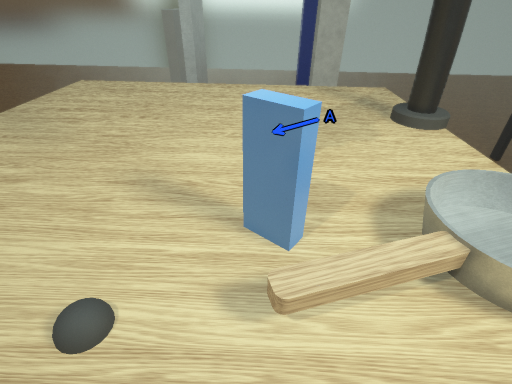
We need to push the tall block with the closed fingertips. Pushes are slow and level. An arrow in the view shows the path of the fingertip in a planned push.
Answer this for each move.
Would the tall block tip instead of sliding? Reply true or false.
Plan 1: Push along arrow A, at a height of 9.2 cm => true
